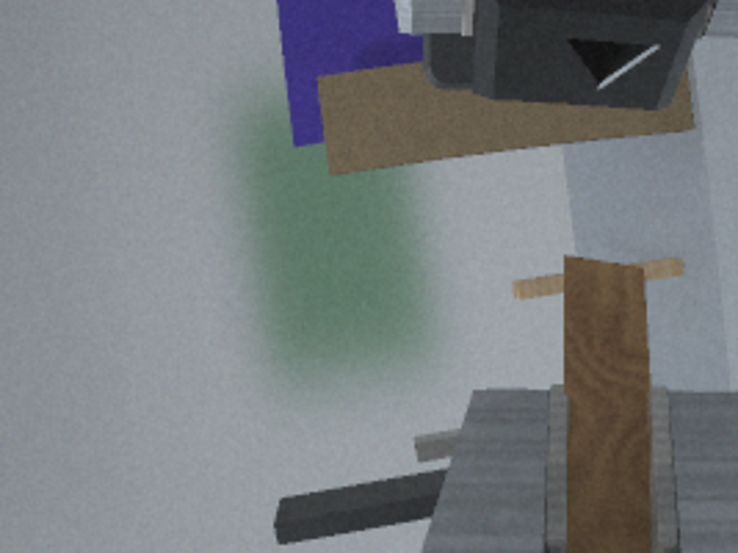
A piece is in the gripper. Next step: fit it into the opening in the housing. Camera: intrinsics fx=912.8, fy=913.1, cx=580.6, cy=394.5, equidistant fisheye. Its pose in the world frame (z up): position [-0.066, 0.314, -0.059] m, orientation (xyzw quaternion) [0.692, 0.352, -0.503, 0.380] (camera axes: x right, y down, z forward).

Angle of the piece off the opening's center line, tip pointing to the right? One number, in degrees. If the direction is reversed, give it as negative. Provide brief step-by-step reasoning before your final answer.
Tip at (596, 272)
20 mm back along its center line: (602, 465)
If it were straight, that would be at (597, 475)
The difference has a component of 4.9 px to the right
At about 11.1 px/mm, that's 4.9 / 11.1 = 0.4 mm
Its rear end leans asin(0.4 / 20) = 1° that way, so its tip points to the left
Final answer: -1
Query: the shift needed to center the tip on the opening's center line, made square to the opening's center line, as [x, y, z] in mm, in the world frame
[1.3, 5.2, -0.2]
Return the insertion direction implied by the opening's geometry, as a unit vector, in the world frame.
[-0.95, 0.22, -0.22]
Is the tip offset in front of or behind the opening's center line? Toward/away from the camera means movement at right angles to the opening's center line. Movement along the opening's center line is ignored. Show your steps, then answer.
Tip at (596, 272), opening at (606, 58)
Gap along the axis ≈ 21.9 mm
Pushed straight in, it lands at (595, 86)
Its miss has a component of 28.0 px away from the viewer
Scale that way ≈ 5.38 px/mm
Offset = 28.0 / 5.38 = 5.2 mm
Final answer: Behind
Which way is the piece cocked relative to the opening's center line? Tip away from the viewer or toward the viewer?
Away
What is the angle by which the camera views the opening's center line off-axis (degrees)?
54 deg
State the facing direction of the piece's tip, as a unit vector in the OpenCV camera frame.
[-0.02, -0.91, 0.42]
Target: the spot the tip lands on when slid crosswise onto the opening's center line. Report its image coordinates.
(609, 250)
